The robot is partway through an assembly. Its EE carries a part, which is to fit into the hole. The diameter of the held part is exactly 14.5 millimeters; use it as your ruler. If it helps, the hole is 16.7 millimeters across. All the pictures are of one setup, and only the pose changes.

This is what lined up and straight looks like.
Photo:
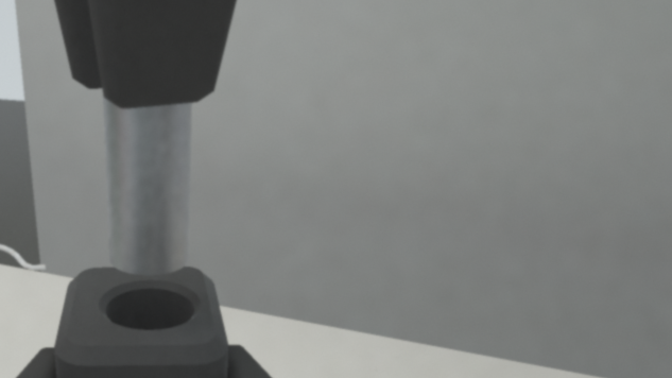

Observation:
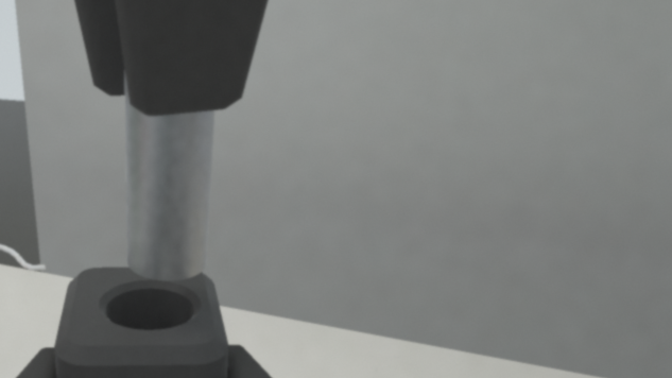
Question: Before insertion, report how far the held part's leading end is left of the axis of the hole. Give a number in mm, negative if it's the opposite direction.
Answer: -3.2
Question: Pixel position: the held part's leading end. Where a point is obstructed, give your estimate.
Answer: (166, 260)

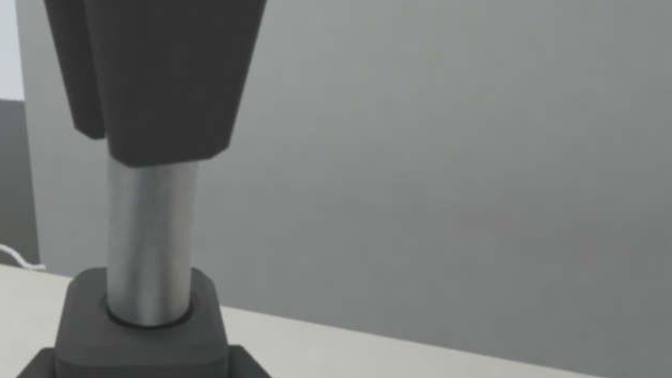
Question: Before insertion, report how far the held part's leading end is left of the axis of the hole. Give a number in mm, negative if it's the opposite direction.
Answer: +0.3
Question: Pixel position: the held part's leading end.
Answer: (148, 300)

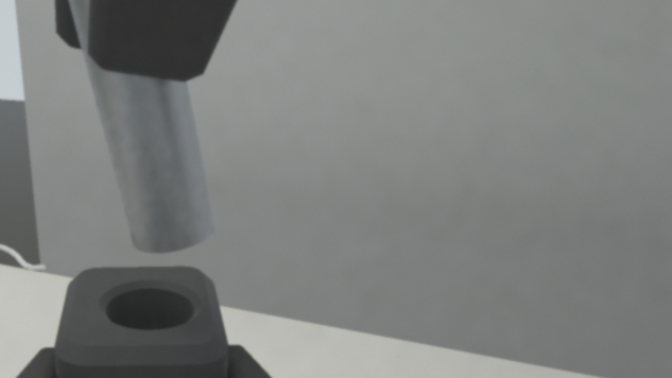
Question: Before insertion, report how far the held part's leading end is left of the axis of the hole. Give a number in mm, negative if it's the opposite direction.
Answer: -4.3
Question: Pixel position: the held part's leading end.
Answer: (173, 233)

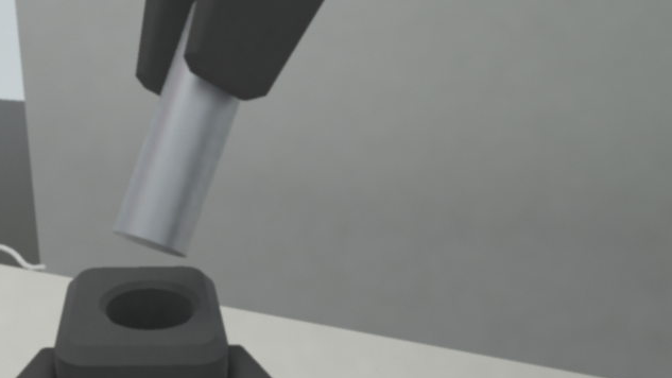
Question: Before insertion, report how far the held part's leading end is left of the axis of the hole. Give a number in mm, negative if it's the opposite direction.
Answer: -0.1
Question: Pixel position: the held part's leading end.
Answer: (149, 244)

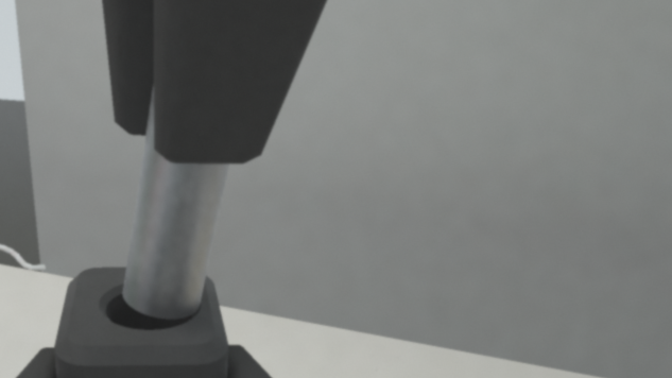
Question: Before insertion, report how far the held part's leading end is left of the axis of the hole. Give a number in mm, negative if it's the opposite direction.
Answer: -2.1
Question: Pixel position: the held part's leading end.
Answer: (161, 297)
